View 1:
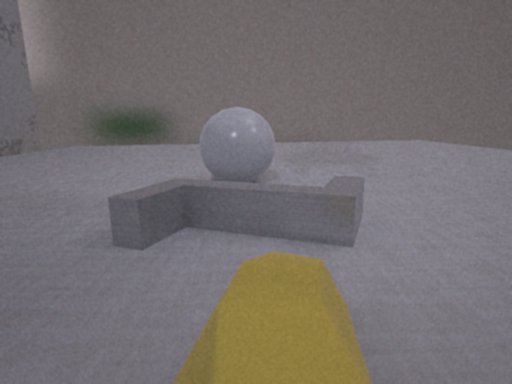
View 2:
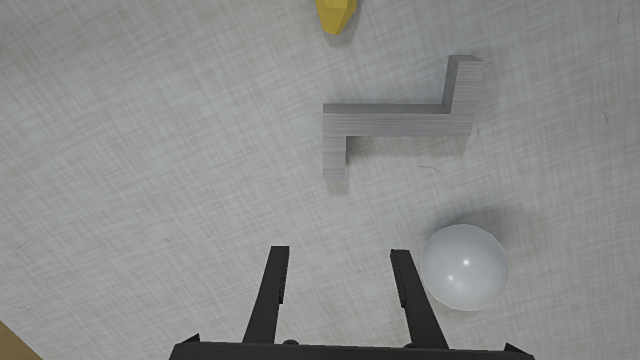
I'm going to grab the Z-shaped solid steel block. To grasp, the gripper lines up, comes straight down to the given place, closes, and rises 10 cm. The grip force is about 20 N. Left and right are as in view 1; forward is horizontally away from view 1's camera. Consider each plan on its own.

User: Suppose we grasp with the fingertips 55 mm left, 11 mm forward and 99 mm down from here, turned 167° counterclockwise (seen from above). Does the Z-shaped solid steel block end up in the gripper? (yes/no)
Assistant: no

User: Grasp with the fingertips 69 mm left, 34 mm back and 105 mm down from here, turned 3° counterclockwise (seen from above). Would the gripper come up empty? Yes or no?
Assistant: Yes

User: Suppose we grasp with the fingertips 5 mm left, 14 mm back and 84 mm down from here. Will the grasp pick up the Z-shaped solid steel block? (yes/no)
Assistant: no

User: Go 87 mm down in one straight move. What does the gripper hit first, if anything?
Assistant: Nothing

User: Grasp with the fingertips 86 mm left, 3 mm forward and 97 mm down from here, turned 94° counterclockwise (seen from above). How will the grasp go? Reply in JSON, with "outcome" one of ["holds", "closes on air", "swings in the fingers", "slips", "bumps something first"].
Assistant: {"outcome": "bumps something first"}

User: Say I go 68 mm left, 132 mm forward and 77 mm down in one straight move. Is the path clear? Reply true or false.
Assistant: false
